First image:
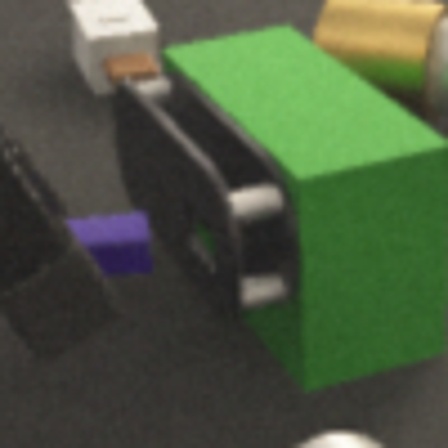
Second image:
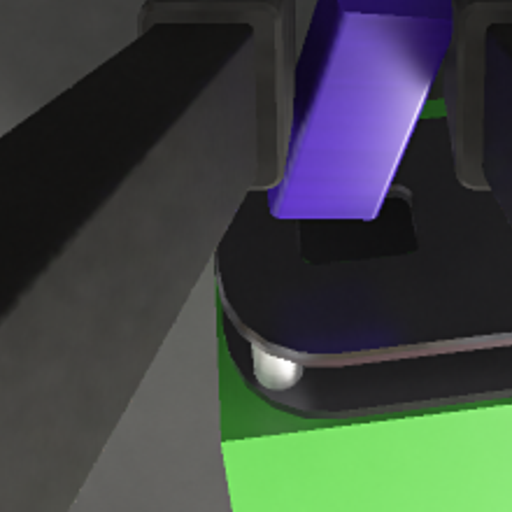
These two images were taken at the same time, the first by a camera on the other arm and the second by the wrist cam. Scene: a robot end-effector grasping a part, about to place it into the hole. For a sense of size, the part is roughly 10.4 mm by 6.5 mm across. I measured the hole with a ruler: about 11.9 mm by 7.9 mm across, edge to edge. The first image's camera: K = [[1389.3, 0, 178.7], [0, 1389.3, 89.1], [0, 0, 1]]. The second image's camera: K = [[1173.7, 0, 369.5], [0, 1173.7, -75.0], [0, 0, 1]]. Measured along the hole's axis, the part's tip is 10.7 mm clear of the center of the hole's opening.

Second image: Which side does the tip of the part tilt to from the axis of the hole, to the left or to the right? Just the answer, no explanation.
left

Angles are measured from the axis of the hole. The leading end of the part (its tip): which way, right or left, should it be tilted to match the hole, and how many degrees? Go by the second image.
Right, 15°

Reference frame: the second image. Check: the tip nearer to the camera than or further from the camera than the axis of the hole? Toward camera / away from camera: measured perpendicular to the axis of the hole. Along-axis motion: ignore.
nearer

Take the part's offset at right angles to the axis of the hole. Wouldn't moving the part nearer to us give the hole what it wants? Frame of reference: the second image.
No

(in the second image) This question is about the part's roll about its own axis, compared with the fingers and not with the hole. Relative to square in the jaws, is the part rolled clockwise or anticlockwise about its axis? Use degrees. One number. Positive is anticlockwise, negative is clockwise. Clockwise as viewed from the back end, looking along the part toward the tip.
11

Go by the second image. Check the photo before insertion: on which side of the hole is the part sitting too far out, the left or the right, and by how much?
The left, 3.5 mm

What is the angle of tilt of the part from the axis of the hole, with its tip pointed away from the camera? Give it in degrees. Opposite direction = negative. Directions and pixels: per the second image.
-2

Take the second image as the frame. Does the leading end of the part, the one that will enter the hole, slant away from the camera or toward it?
toward

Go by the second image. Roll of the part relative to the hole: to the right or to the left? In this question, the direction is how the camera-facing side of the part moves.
right
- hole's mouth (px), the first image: (201, 236)
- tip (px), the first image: (148, 241)
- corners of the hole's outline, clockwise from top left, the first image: (187, 201), (213, 230), (215, 272), (189, 241)
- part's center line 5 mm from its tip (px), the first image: (118, 245)
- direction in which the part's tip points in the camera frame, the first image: [0.99, -0.09, 0.07]
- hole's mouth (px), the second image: (357, 223)
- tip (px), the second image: (320, 190)
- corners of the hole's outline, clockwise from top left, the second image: (296, 198), (408, 186), (420, 249), (303, 263)
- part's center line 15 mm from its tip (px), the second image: (361, 81)
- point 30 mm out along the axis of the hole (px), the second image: (354, 14)
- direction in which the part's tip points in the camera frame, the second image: [-0.26, 0.77, 0.59]
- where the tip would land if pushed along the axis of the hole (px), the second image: (323, 256)
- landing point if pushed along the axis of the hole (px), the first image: (208, 227)

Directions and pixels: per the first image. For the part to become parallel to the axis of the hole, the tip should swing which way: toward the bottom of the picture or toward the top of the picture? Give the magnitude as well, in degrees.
7° up

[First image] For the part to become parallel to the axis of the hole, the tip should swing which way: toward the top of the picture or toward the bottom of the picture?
up
